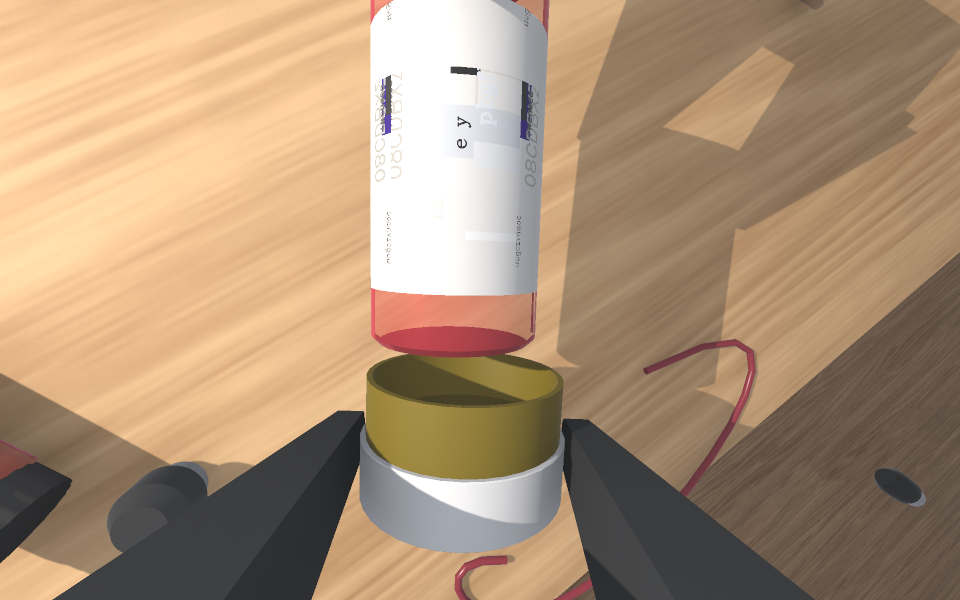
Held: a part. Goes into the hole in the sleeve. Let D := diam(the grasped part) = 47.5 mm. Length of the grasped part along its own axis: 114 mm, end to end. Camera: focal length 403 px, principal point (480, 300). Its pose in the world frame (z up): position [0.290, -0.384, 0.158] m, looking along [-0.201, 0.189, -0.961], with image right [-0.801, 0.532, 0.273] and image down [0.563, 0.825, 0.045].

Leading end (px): (453, 339)
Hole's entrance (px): (466, 372)
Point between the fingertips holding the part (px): (464, 19)
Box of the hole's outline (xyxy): [372, 351, 557, 405]
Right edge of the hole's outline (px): (555, 375)
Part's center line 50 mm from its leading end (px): (457, 165)
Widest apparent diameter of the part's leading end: 149 px
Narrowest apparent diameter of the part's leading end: 31 px
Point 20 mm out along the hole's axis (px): (468, 306)
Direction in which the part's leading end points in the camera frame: [-0.03, 0.99, 0.11]
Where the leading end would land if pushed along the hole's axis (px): (452, 372)
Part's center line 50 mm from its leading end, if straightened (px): (460, 165)
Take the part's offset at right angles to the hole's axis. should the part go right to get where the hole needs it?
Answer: yes
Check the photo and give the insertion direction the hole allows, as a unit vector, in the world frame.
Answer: [0.58, 0.82, -0.07]
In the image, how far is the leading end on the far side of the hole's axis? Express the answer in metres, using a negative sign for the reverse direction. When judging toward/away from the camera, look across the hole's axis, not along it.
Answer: -0.0004
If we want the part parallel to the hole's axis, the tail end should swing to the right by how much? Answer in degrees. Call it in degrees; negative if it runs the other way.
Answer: 1
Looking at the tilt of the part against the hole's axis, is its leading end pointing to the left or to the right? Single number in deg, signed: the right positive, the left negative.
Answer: 1
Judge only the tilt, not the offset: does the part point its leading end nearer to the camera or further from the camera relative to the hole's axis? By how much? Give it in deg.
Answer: 0 degrees
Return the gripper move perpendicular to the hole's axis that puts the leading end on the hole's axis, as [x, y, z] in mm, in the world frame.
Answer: [-3.2, 2.3, 0.6]
